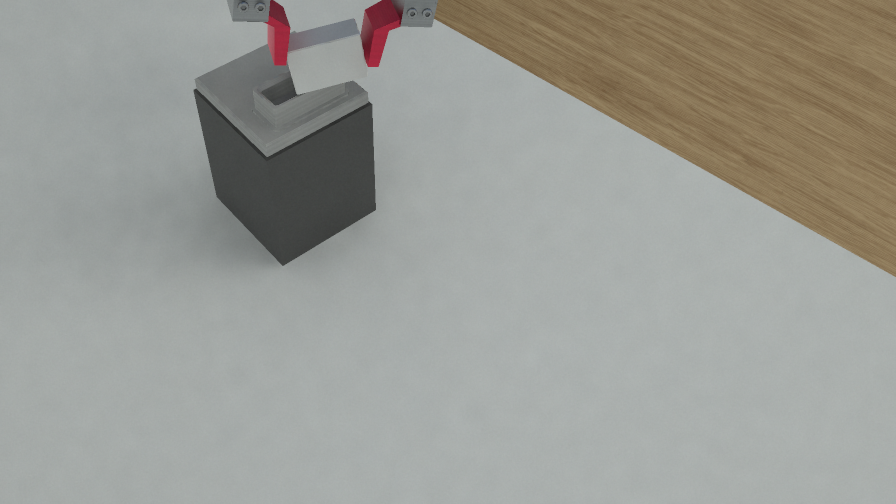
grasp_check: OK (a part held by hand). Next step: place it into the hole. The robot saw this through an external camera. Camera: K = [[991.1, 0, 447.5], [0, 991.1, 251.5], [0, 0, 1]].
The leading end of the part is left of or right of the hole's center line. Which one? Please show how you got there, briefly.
Leading end at (330, 77), hole at (298, 80)
Gap along the axis ≈ 3.7 mm
Pushed straight in, it lands at (330, 83)
Its miss has a component of 31.7 px right
Scale that way ≈ 1.87 px/mm
Offset = 31.7 / 1.87 = 17.0 mm
Final answer: Right
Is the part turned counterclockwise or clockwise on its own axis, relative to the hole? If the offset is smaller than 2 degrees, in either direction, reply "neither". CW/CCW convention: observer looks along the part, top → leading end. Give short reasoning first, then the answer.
Across its leading end, its midline runs from (295, 86) to (364, 68)
Matched to the hole, that would run from (301, 96) to (358, 60)
So it's rolled about 25° clockwise
Final answer: Clockwise
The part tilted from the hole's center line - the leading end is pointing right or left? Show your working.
Leading end at (330, 77)
20 mm back along its center line: (323, 49)
If it were straight, that would be at (328, 48)
The difference has a component of 4.6 px left
At about 1.94 px/mm, that's 4.6 / 1.94 = 2.4 mm
Its top leans asin(2.4 / 20) = 7° that way, so its leading end points right
Final answer: Right
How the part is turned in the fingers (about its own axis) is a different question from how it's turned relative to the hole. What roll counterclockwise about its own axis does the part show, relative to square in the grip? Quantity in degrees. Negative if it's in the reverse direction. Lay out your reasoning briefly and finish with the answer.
Across its leading end, its midline runs from (295, 86) to (364, 68)
Square in the fingers, that would run from (295, 86) to (364, 69)
So it's rolled about 1° counterclockwise
Final answer: +1
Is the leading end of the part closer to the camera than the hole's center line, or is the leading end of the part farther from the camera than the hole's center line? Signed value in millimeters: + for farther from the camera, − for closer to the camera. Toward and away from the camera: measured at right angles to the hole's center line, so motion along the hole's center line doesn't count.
-4.2
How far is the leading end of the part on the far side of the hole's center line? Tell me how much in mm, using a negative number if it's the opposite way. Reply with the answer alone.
-4.2
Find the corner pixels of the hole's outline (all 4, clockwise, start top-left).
(259, 89), (320, 58), (336, 71), (275, 103)
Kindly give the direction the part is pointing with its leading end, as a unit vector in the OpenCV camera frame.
[0.08, 0.59, 0.81]
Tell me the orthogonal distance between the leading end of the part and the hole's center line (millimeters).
17.4
